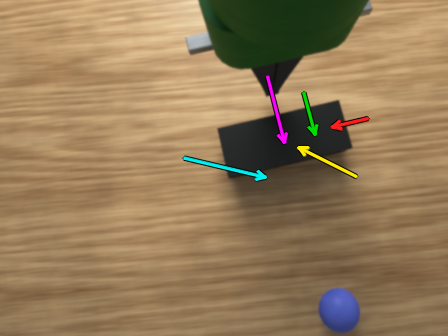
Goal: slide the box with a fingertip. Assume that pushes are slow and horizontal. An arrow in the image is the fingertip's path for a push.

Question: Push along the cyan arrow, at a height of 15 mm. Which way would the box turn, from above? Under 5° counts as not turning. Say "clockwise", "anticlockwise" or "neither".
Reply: anticlockwise
